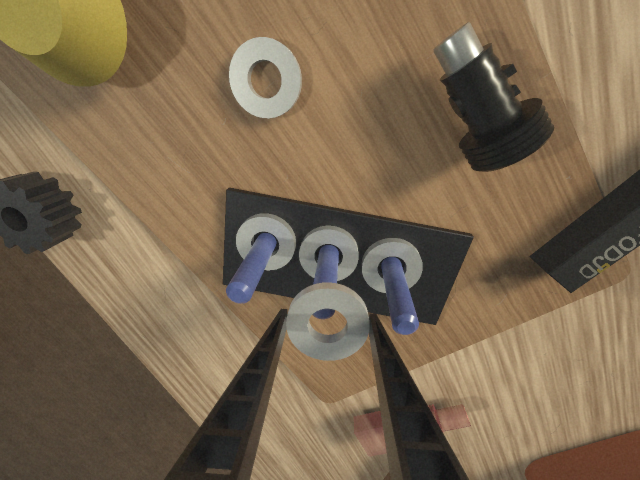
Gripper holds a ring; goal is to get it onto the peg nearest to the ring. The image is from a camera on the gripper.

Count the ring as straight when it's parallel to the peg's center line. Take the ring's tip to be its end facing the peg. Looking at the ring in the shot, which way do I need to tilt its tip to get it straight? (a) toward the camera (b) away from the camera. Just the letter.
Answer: a
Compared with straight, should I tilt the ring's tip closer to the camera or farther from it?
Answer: Closer to the camera.
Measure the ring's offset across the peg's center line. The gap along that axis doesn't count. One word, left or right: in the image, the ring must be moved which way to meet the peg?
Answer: left
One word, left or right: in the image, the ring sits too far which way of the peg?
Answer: right
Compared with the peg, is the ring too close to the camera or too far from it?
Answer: Too far
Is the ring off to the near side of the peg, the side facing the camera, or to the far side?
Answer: far
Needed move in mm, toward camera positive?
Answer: 1.3 mm
